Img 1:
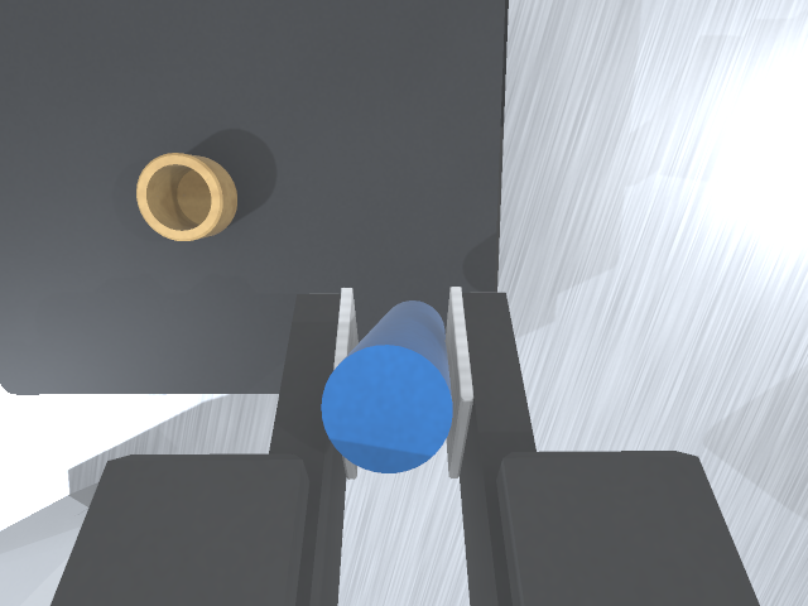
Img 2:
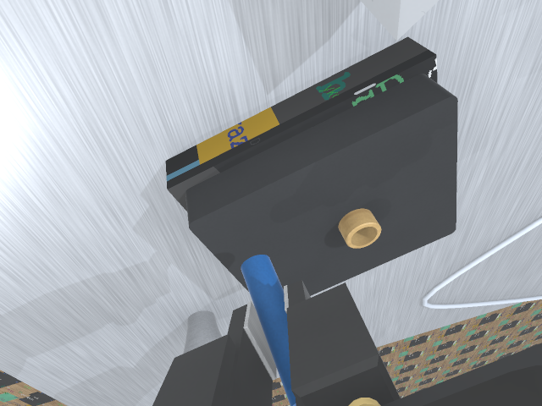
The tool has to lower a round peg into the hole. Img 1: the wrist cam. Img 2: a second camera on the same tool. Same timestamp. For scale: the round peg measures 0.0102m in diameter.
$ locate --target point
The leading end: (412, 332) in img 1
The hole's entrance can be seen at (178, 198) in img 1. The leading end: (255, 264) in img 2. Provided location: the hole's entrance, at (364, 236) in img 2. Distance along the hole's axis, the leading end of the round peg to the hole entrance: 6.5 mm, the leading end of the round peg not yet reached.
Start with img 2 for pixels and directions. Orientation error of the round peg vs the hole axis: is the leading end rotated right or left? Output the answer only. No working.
Left
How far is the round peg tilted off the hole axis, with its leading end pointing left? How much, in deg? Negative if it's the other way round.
4
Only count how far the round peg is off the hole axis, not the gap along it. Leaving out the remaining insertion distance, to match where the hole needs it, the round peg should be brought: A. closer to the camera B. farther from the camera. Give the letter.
B
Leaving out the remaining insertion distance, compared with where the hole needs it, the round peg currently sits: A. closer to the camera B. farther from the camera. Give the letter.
A
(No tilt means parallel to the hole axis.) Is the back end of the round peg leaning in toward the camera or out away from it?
away
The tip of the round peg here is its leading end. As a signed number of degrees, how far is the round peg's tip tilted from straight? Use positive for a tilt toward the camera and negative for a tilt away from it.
+7°
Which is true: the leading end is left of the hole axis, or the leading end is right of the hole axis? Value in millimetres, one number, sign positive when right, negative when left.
-38.8
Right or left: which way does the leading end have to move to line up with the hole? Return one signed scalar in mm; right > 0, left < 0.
38.8
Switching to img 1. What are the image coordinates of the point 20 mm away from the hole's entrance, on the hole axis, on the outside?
(111, 200)
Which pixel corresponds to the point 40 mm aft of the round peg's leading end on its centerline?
(390, 399)
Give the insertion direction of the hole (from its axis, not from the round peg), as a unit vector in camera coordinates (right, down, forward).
[0.00, -0.23, 0.97]
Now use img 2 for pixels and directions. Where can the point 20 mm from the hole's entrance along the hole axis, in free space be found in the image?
(389, 280)
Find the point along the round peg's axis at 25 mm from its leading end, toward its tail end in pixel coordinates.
(283, 334)
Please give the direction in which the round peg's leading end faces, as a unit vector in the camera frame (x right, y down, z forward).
[-0.35, -0.72, 0.61]
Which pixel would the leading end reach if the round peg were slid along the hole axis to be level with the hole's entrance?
(251, 249)
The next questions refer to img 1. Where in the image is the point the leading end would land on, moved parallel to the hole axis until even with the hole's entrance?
(412, 322)
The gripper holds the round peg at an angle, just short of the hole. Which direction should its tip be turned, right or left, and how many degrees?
Left, 4 degrees
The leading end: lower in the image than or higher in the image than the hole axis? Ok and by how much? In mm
Lower, 20.8 mm
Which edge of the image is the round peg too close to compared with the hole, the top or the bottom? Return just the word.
bottom
